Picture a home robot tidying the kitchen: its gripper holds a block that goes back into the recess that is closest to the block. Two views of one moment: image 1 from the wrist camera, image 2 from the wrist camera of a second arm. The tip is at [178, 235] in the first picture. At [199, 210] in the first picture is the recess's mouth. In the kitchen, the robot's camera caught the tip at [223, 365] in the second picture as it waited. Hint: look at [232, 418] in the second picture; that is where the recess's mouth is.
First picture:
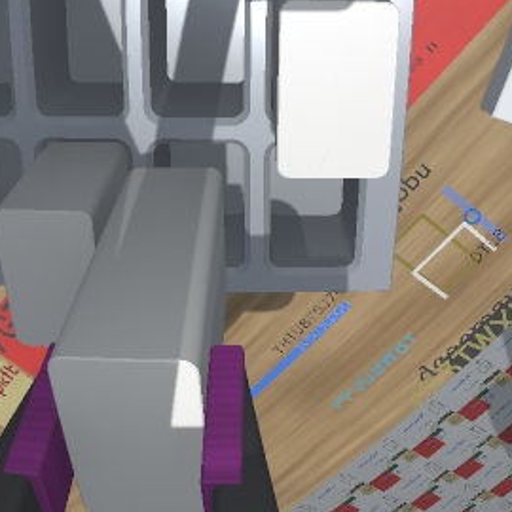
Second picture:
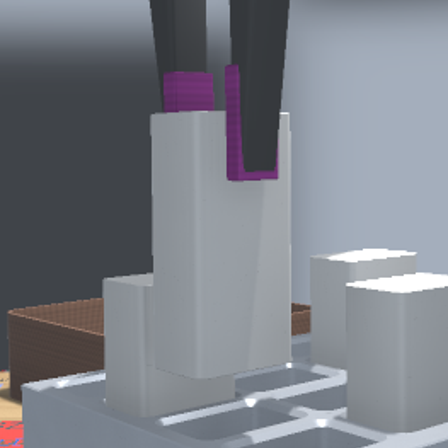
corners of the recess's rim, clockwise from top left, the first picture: [151, 144], [243, 145], [244, 270], [159, 269]
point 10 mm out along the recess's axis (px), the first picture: [196, 225]
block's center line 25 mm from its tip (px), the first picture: [168, 280]
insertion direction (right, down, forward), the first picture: [-0.08, -0.34, 0.94]
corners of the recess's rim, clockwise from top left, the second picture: [156, 421], [254, 399], [307, 414], [206, 439]
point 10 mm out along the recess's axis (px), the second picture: [231, 388]
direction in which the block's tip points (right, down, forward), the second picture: [0.01, 1.00, 0.05]
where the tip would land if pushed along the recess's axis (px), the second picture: [224, 415]
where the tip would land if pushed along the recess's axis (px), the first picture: [184, 208]
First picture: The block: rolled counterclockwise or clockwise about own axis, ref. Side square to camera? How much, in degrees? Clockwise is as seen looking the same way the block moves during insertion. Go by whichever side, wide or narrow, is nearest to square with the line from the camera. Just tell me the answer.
15 degrees counterclockwise
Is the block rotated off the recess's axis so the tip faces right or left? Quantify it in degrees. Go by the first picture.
0 degrees
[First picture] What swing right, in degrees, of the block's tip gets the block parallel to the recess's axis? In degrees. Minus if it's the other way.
0
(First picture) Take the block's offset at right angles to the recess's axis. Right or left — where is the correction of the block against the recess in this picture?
Right
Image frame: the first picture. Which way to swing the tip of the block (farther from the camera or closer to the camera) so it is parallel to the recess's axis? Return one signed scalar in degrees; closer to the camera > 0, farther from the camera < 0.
0
